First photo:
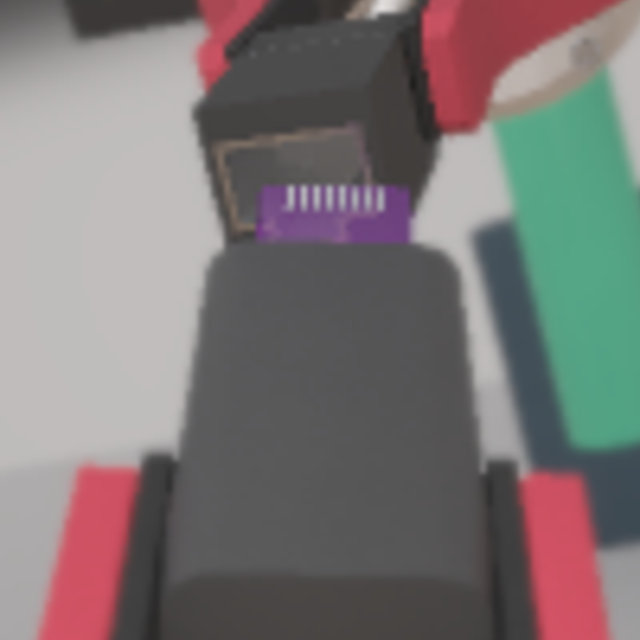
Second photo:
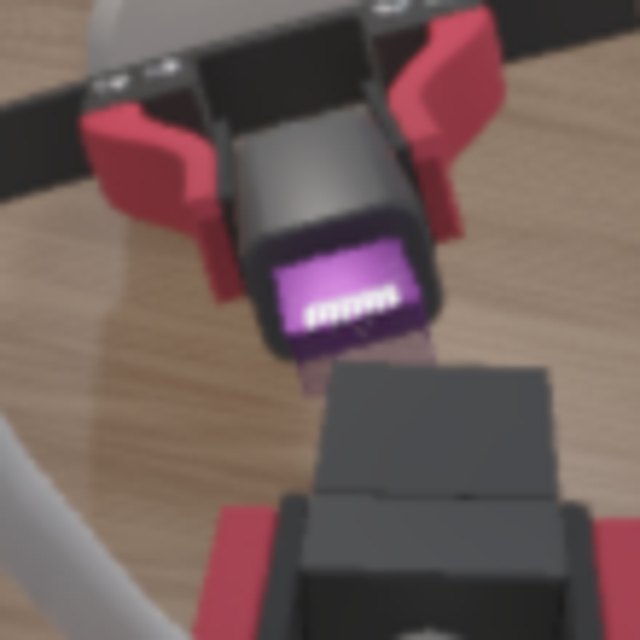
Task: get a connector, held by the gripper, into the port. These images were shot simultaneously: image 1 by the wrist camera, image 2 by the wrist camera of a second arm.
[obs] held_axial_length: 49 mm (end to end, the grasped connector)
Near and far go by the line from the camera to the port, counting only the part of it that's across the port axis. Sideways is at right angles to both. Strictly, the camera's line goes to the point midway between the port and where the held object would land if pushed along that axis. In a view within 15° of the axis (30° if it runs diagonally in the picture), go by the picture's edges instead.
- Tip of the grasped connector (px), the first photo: (334, 221)
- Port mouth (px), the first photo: (296, 179)
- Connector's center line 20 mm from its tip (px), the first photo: (332, 362)
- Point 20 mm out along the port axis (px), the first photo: (236, 276)
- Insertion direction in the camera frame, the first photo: [0.25, -0.42, 0.87]
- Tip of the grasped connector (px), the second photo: (363, 350)
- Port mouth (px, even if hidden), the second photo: (437, 449)
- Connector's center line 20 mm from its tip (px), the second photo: (339, 266)
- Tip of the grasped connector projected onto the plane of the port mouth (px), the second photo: (352, 438)
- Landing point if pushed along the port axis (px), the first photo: (365, 162)
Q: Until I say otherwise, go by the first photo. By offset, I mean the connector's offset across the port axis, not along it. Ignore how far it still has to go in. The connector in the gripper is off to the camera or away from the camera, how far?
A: To the camera, 4.8 mm.
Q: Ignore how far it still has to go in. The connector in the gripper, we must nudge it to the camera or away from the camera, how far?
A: Away from the camera, 4.8 mm.
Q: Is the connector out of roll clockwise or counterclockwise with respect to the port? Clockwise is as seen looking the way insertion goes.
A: Clockwise
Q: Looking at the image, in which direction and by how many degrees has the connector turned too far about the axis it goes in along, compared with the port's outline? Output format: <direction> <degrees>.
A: clockwise 14
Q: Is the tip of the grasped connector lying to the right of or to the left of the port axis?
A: Right
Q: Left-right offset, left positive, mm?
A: -4.5 mm
